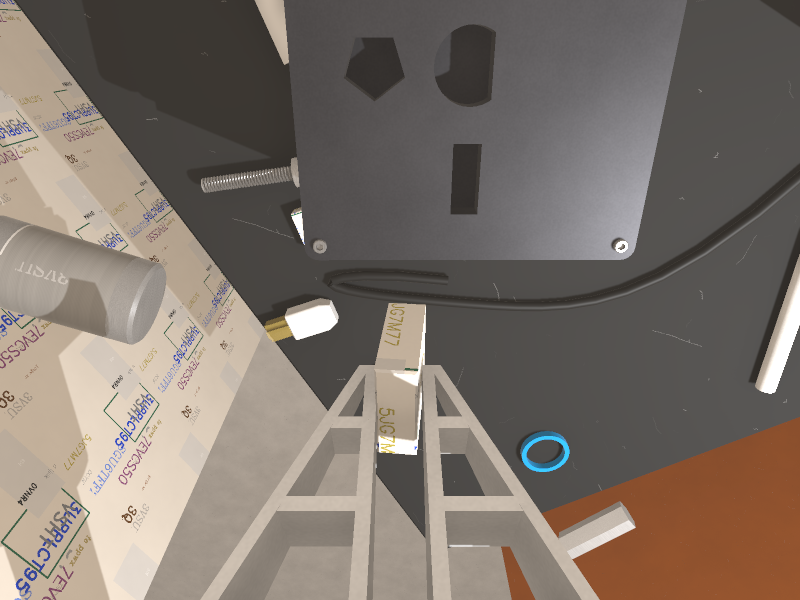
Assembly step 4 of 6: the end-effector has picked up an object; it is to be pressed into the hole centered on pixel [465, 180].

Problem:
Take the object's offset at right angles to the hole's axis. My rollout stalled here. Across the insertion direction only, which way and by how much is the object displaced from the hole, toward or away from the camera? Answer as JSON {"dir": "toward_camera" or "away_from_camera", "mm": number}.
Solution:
{"dir": "away_from_camera", "mm": 15.9}

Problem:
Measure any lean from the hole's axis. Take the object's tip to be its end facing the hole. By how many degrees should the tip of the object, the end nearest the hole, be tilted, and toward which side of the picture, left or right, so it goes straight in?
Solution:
7° to the left

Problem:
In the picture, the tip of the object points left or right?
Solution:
right

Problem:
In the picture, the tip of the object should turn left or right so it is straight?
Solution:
left

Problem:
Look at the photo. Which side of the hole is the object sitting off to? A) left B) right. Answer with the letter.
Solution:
A

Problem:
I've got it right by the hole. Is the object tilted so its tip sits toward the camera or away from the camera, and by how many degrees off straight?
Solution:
Tip toward the camera, 5°
